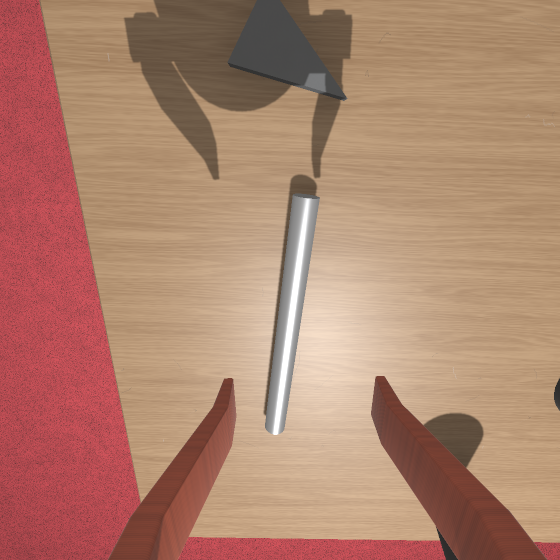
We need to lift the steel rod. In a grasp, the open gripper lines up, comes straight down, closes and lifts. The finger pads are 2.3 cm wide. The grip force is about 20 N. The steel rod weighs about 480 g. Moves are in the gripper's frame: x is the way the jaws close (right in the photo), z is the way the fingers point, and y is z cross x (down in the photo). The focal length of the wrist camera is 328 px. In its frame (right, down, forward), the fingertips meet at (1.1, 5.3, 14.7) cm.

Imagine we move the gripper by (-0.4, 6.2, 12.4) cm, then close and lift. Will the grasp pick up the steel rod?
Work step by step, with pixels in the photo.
Open fingertips: (252, 350) and (323, 349)
Their height above the table: 0.5 cm
Way in: clear.
The fingers overlap it by 1.4 cm from their tips.
Width at the pads: 2.0 cm
Once gripped, the pads press on it head-on.
Weight: about 480 g
Center of mass: (288, 329), 2.4 cm horizontally from the middle of where it's gripped
The pads can hold that.
Answer: Yes
